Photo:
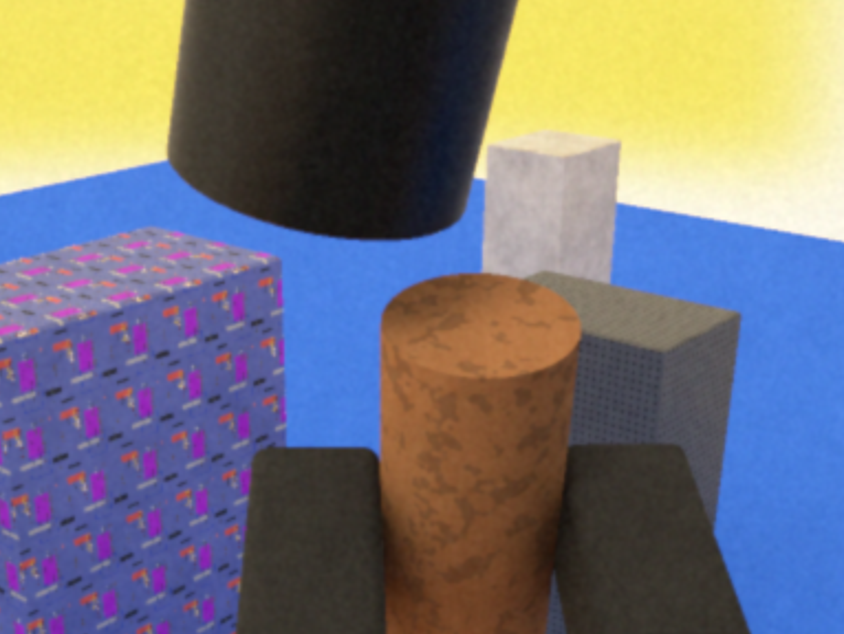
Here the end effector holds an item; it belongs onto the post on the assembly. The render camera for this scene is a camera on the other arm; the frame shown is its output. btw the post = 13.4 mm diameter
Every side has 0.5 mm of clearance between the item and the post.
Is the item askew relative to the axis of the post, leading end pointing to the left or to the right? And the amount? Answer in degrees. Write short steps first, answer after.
Leading end at [317, 178]
10 mm back along its center line: [345, 26]
If it were straight, that would be at [313, 27]
The difference has a component of 31.6 px to the right
At about 16.12 px/mm, that's 31.6 / 16.12 = 2.0 mm
Its back end leans asin(2.0 / 10) = 12° that way, so its leading end points to the left
=> Left, 12 degrees
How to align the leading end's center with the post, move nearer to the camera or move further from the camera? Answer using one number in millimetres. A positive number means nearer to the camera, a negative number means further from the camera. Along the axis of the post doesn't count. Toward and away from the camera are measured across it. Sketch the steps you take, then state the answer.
Leading end at [317, 178], post at [480, 322]
Gap along the axis ≈ 8.1 mm
Pushed straight on, it lands at [320, 285]
Its miss has a component of 35.2 px further from the camera
Scale that way ≈ 7.49 px/mm
Offset = 35.2 / 7.49 = 4.7 mm
=> 4.7
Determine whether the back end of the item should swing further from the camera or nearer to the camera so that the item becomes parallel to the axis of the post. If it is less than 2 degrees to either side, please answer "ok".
Nearer
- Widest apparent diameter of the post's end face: 200 px
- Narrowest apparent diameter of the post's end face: 105 px
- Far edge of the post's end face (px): [476, 272]
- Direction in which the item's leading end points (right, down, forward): [-0.20, 0.82, 0.54]
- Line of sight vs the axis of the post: 59 degrees
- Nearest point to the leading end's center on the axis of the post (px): [487, 213]
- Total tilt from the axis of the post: 13 degrees
